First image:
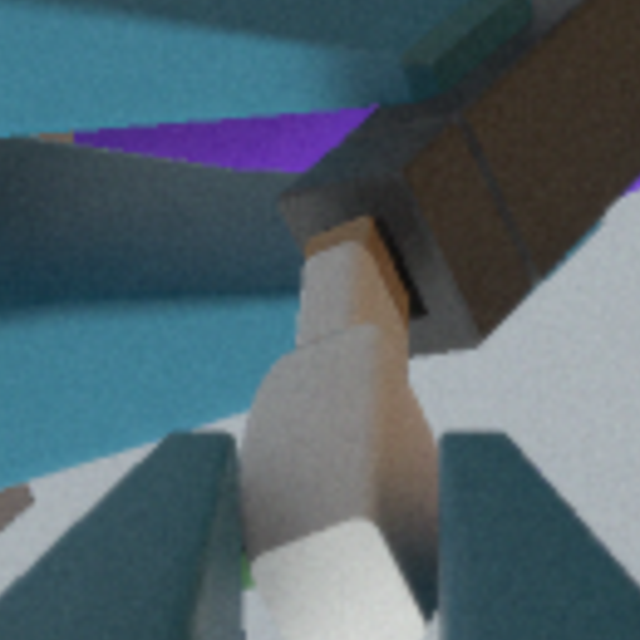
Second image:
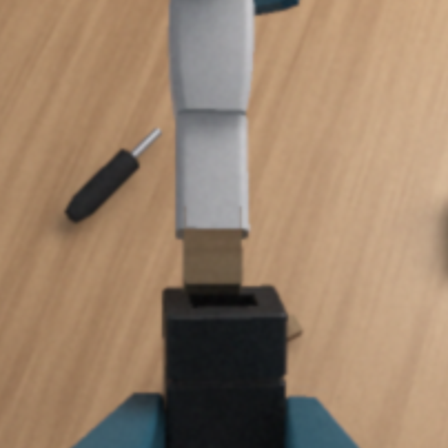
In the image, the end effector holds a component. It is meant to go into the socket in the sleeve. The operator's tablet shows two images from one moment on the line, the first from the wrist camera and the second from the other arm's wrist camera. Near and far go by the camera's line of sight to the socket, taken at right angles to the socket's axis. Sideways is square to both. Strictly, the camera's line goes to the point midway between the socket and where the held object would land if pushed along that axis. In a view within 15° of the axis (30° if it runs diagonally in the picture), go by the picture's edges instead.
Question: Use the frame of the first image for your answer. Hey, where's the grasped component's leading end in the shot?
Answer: (358, 267)
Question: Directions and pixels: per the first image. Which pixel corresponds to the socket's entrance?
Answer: (375, 273)
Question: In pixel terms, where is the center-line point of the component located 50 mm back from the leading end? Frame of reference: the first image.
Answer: (339, 582)
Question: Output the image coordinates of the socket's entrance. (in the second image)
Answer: (223, 299)
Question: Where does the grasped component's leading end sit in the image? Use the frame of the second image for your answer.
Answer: (212, 288)
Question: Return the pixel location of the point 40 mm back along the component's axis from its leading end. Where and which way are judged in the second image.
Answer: (210, 13)
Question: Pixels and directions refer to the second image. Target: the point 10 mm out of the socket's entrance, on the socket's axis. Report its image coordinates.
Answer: (223, 224)
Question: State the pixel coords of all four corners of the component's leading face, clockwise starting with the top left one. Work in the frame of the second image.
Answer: (184, 283), (243, 283), (240, 294), (183, 294)
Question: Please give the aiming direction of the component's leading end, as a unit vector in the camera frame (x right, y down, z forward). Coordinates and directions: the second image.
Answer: [0.03, 0.96, -0.27]
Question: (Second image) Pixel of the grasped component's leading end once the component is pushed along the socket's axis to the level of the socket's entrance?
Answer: (212, 299)
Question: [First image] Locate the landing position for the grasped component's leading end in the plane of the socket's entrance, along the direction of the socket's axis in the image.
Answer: (368, 257)
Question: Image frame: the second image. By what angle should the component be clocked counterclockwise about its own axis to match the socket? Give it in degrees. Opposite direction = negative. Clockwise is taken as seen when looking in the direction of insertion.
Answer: 1
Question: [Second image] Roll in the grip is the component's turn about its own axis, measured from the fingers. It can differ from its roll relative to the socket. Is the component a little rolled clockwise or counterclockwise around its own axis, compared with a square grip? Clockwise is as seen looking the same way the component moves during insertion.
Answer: counterclockwise
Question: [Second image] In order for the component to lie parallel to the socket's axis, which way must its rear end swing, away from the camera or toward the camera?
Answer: toward
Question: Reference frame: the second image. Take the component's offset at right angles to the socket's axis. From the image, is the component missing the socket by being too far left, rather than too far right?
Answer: Yes
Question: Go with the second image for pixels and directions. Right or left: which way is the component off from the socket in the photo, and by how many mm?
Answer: Left, 1 mm
